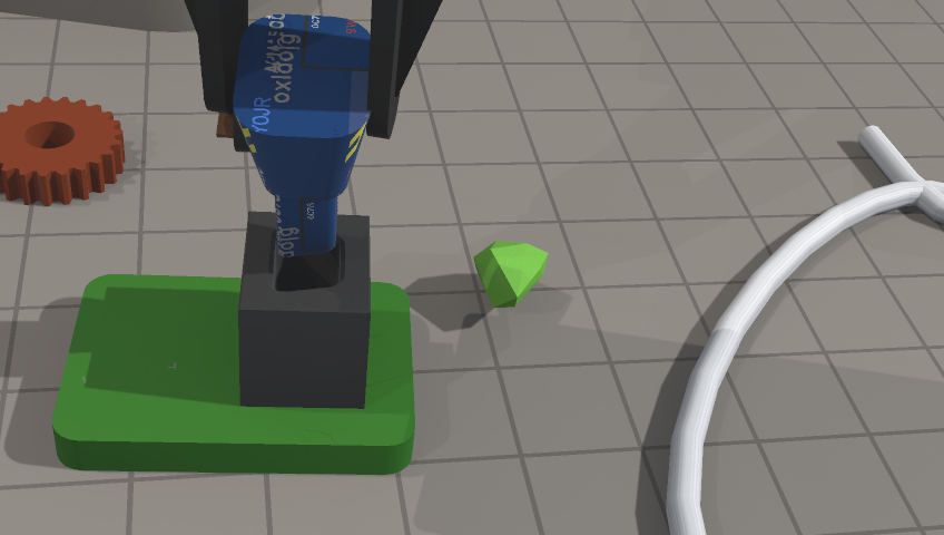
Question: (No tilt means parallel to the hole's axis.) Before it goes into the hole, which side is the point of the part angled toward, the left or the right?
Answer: It's angled toward the right.
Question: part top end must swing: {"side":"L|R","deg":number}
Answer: {"side":"R","deg":1.6}
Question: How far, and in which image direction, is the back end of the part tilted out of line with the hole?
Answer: 1.6° to the left
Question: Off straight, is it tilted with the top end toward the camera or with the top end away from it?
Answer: Top toward
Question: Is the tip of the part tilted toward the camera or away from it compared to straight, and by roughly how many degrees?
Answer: Away from the camera, 14.0°
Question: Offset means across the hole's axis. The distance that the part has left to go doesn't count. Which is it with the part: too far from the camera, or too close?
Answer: Too far from the camera, 1.8 mm.
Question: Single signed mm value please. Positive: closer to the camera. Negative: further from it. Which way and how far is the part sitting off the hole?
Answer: -1.8
